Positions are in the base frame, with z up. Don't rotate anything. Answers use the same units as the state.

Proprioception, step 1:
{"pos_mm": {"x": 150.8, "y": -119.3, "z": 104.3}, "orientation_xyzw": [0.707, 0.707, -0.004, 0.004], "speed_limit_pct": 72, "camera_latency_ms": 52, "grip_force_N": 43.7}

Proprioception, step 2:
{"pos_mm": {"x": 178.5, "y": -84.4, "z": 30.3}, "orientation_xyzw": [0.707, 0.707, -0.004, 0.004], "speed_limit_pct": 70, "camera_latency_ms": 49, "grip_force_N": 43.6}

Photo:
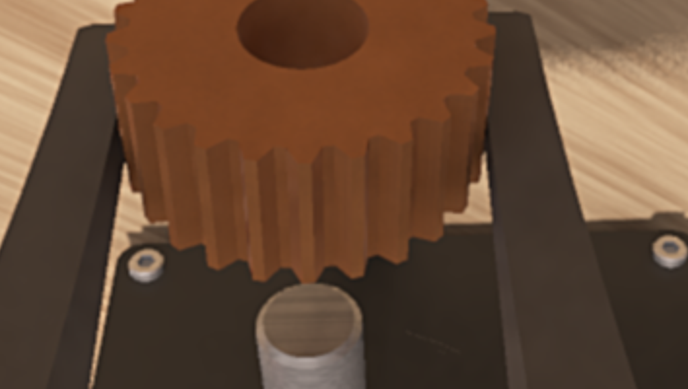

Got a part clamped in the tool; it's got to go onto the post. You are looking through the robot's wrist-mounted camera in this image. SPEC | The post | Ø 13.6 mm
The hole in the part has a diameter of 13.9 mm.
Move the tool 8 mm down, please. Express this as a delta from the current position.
{"x": 0.0, "y": 0.0, "z": -8.0}
